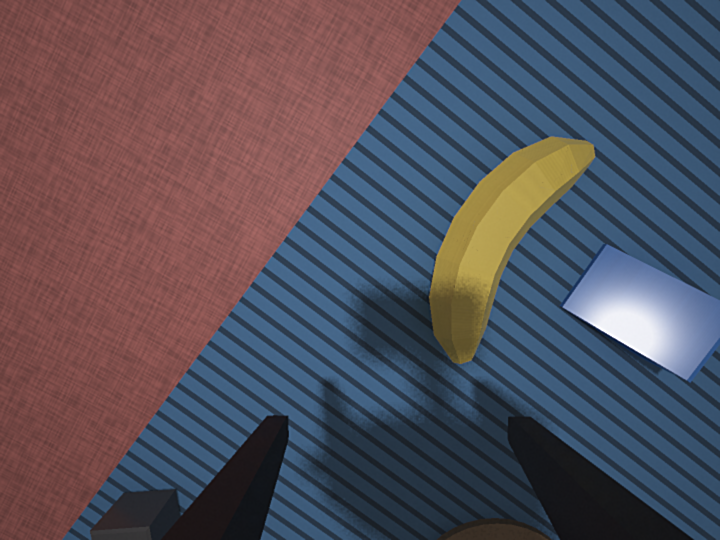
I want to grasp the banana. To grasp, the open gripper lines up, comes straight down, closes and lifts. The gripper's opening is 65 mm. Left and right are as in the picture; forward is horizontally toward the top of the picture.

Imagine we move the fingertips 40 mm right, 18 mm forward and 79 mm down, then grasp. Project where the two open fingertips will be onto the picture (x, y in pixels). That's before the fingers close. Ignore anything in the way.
(400, 309) and (533, 309)

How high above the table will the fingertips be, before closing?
6 mm

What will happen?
It's held firmly, and lifts cleanly.

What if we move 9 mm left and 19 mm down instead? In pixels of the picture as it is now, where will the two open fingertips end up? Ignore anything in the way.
(273, 397) and (461, 398)

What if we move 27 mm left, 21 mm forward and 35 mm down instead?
(235, 325) and (406, 326)
